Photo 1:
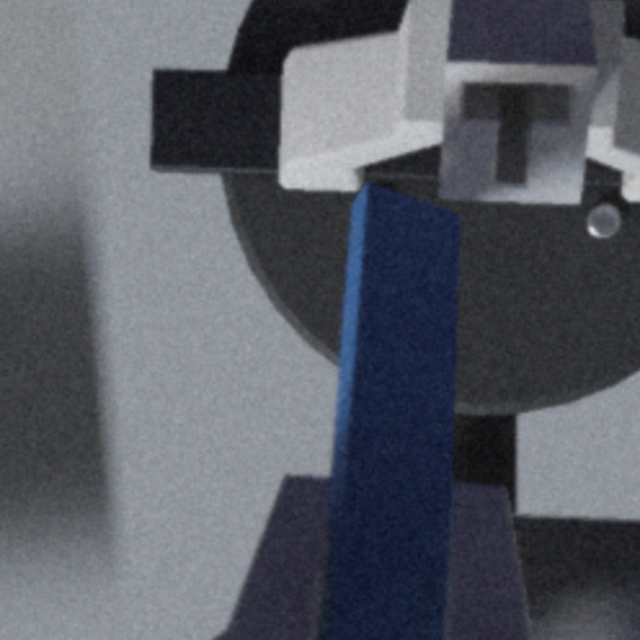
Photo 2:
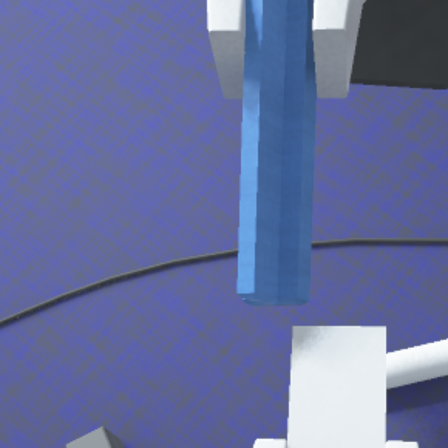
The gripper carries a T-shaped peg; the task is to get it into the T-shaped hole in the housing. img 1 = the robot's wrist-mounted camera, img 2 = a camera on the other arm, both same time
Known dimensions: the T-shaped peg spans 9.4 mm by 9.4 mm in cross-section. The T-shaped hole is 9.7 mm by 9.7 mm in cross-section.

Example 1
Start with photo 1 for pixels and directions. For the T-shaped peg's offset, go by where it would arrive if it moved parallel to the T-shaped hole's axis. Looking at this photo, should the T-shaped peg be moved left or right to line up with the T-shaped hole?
It should be moved right.

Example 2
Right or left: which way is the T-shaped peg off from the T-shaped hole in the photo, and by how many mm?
Left, 10.7 mm

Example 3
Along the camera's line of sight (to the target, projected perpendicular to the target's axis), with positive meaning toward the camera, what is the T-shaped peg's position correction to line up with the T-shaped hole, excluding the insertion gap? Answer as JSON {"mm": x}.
{"mm": 7.7}

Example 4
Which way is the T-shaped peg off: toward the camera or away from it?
Away from the camera, 7.7 mm.

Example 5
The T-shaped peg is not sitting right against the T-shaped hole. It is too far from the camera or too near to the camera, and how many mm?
Too far from the camera, by 7.7 mm.

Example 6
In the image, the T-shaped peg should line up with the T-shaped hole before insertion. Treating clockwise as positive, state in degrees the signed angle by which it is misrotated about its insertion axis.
+25.3°

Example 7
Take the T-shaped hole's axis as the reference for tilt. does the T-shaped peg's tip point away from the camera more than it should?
no

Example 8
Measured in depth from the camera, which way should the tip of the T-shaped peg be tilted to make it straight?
Away from the camera

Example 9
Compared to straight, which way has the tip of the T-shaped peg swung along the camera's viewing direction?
Toward the camera
